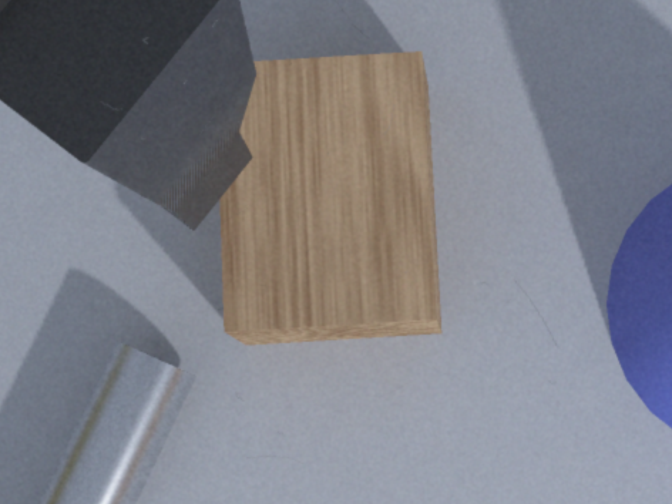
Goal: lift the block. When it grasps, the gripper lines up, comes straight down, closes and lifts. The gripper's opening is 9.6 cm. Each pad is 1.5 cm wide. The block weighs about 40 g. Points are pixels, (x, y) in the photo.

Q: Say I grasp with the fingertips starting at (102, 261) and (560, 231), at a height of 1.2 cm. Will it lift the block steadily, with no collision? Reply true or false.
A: true
